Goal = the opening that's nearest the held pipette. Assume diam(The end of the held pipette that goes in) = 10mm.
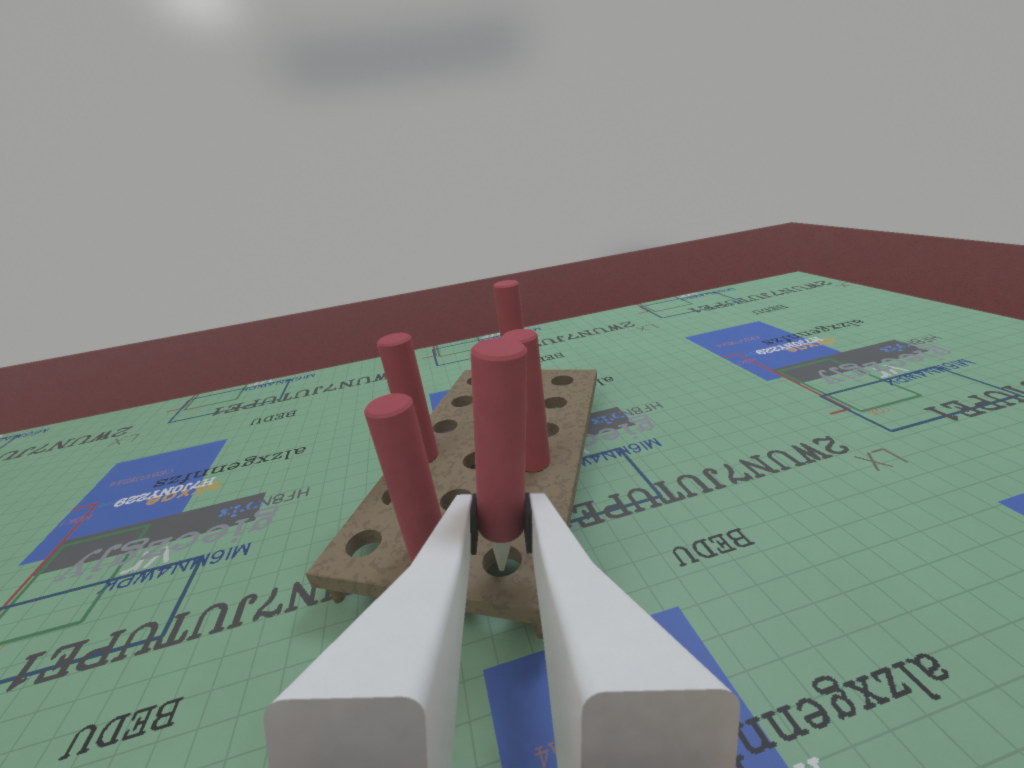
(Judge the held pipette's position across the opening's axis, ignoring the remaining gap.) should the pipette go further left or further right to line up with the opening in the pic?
further right
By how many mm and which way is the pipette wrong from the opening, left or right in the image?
0.7 mm left
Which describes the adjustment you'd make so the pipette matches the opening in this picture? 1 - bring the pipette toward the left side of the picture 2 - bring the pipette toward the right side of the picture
2
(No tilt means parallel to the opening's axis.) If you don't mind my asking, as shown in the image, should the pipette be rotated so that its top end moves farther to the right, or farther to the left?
Its top end should move 7° farther to the left.
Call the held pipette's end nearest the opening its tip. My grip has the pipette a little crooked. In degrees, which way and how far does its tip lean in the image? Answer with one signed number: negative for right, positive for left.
7°
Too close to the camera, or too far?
Too close.
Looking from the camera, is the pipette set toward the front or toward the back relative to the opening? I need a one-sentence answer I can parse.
It is set toward the front.
